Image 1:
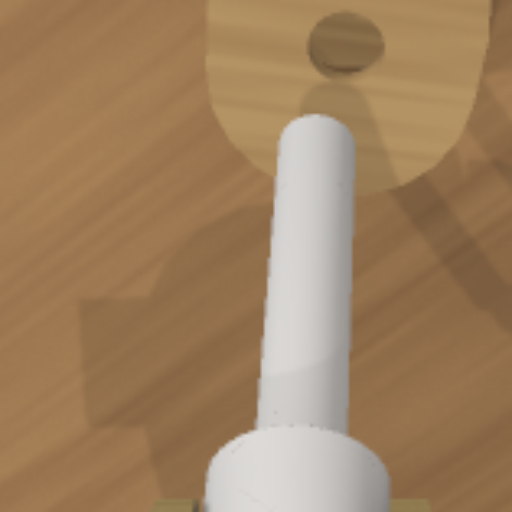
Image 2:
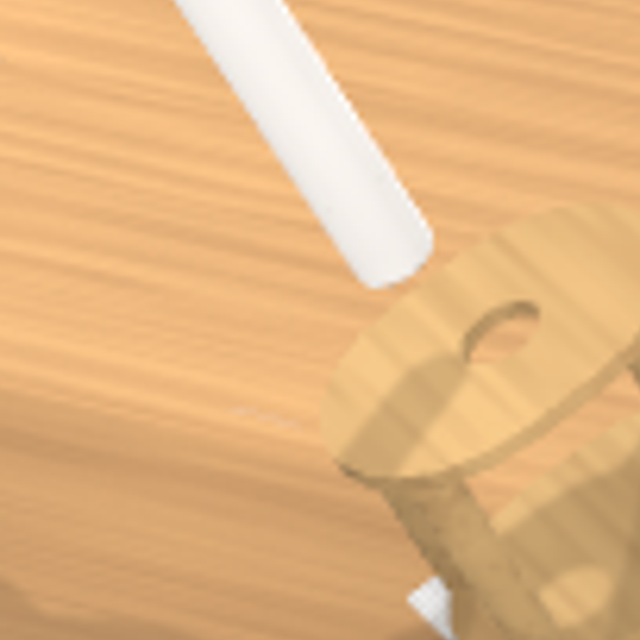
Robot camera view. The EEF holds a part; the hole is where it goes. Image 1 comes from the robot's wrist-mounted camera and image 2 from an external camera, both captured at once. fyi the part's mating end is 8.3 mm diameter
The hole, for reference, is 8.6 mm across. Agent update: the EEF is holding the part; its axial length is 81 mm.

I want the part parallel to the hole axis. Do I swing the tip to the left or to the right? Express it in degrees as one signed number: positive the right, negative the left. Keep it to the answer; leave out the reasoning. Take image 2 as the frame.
0
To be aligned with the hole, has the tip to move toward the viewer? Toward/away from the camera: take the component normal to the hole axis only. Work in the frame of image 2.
Yes
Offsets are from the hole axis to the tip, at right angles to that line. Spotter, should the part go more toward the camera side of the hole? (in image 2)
Yes
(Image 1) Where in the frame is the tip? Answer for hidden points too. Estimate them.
(317, 145)
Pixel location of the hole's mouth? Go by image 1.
(346, 48)
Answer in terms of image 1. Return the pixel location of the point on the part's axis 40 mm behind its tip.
(302, 425)
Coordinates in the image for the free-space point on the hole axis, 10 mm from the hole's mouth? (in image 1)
(344, 104)
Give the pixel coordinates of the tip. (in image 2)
(397, 259)
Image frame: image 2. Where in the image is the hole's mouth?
(499, 333)
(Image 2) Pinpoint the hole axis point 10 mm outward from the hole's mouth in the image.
(452, 258)
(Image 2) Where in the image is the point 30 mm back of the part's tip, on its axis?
(246, 28)
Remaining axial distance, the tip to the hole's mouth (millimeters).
12.0 mm
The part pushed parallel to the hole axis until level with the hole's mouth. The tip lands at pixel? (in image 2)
(455, 349)
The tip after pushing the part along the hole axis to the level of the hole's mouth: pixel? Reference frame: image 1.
(320, 78)
